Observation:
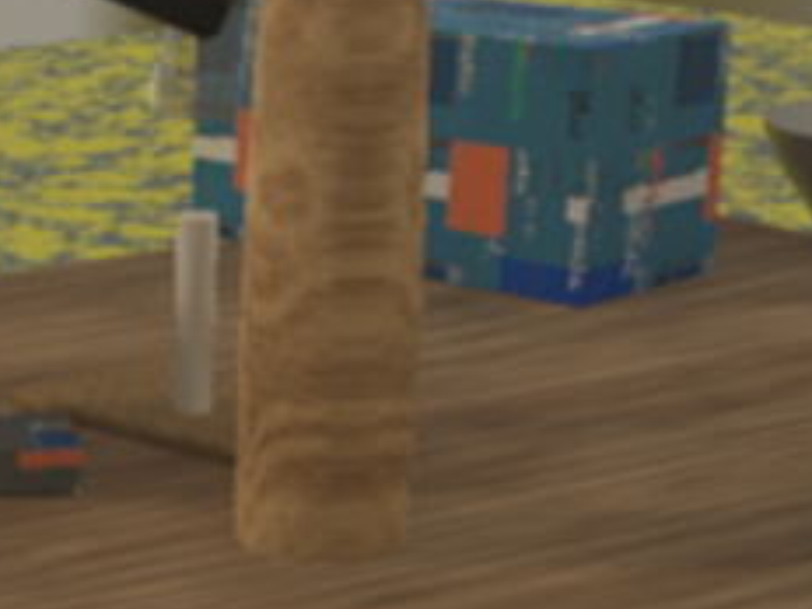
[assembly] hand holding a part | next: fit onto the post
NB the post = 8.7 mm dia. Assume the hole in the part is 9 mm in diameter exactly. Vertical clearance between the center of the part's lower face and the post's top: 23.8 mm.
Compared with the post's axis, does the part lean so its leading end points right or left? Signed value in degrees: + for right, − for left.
-8
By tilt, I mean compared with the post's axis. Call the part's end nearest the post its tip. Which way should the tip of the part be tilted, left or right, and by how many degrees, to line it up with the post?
Right, 8 degrees
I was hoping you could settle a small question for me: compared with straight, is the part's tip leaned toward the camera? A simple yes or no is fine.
No
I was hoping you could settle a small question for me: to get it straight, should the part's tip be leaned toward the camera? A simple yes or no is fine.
Yes
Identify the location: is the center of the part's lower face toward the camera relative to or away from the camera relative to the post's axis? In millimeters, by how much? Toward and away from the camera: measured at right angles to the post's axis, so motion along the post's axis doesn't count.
Hard to tell from this view: somewhere between 14.0 mm toward and 3.0 mm away. A closer look or another angle would help.
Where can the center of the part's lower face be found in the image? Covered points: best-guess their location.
(193,109)
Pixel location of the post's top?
(197,214)
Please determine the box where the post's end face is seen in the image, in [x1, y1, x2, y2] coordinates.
[178, 211, 217, 218]
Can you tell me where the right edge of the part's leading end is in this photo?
(238,115)
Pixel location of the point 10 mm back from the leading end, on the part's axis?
(200,65)
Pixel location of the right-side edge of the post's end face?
(217,215)
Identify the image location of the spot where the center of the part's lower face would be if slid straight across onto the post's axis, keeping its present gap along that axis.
(200,108)
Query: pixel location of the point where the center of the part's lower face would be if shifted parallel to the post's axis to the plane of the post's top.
(190,215)
